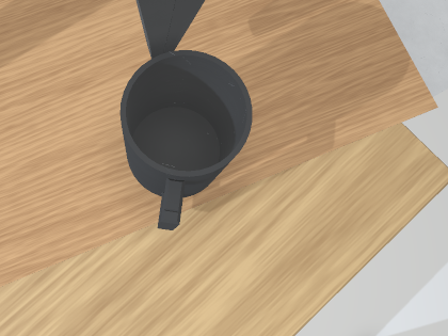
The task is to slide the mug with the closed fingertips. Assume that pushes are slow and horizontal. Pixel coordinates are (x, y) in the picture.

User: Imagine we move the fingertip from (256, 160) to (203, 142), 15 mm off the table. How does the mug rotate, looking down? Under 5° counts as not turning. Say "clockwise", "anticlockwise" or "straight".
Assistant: anticlockwise

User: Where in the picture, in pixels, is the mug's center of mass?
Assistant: (177, 144)

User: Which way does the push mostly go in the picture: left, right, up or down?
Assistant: left
